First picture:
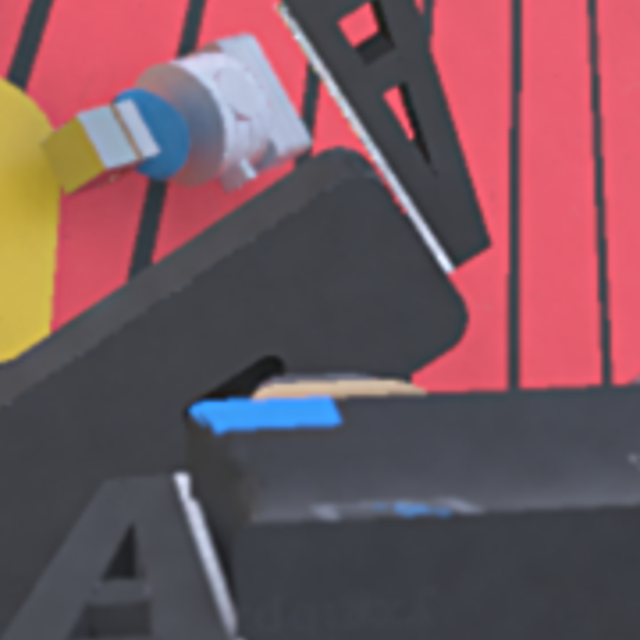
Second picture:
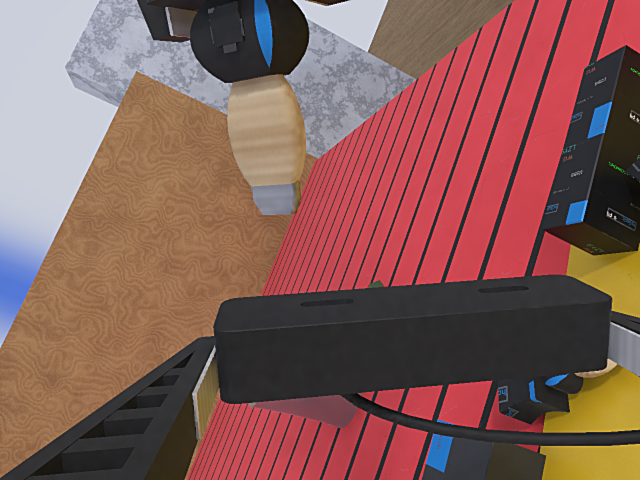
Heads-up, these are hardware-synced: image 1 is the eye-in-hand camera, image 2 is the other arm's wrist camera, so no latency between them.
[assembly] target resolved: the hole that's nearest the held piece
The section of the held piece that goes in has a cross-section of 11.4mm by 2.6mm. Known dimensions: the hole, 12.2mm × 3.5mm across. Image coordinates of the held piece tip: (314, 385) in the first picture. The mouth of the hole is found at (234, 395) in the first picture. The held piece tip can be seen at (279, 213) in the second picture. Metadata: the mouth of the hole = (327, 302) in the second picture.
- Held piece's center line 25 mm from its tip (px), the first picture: (371, 467)
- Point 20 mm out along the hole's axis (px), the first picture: (247, 466)
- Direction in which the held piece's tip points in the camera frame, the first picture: [-0.05, -0.15, 0.99]
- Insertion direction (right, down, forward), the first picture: [0.01, -0.22, 0.97]
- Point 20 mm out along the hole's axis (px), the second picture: (323, 215)
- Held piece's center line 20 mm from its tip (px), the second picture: (263, 115)
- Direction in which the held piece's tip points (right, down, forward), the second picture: [0.14, 0.96, 0.24]
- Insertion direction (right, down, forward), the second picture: [0.04, 0.98, 0.21]
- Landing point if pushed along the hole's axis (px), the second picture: (286, 311)
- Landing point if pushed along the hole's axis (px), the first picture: (292, 317)
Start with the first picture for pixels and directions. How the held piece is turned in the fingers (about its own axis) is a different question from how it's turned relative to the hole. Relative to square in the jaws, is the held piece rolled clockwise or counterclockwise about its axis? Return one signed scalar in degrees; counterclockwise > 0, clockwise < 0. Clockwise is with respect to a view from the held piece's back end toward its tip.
-1
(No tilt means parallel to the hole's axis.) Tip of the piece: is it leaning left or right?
Left.
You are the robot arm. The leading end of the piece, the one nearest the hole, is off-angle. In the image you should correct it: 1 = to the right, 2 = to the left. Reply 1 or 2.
1
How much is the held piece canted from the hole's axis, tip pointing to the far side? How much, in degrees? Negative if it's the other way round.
3
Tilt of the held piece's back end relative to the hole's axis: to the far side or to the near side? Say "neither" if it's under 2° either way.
Near side
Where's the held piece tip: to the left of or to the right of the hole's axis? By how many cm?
0.8 cm right
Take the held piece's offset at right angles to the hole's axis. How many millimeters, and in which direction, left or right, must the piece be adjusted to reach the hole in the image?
8 mm, left
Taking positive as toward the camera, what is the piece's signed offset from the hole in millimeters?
+7 mm
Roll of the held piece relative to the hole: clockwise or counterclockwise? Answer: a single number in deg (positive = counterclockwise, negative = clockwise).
-33
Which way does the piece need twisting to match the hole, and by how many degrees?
Counterclockwise, 33°
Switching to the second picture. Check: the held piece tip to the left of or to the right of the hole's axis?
Left
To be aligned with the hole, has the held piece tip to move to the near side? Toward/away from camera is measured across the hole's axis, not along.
No
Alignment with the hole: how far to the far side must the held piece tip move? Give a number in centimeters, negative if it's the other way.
0.4
